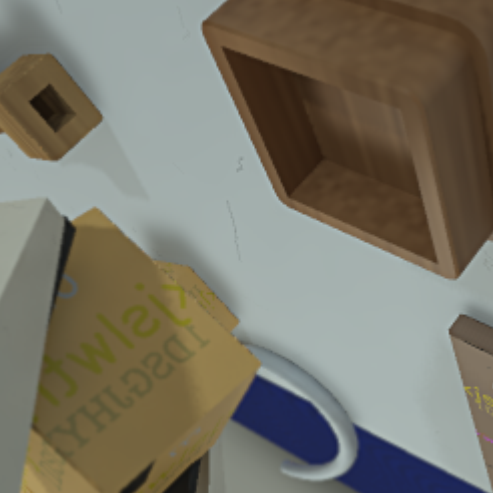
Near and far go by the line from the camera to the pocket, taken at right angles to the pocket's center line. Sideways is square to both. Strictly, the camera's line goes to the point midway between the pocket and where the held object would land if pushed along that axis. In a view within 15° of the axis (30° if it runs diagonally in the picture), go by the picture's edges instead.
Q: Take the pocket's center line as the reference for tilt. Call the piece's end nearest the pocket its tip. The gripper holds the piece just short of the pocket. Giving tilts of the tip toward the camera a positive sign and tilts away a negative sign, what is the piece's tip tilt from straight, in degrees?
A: -14°
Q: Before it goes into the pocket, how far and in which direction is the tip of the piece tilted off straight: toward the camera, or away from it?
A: 14° away from the camera
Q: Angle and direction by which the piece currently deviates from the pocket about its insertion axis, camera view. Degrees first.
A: 29° clockwise
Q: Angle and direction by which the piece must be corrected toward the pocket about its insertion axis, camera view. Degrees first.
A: 29° counterclockwise
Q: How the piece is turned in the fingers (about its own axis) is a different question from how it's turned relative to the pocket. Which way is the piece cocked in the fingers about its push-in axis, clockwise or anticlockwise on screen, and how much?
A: clockwise, 30°
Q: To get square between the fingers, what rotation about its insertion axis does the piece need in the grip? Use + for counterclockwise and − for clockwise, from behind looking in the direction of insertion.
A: 30°
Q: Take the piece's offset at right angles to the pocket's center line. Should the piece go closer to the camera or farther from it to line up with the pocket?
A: Closer
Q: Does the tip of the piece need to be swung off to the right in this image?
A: No.
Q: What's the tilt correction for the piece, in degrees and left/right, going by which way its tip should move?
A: 9° left
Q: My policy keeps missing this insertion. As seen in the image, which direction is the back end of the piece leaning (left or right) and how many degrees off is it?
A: Left, 9 degrees
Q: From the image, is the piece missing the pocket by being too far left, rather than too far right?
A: Yes
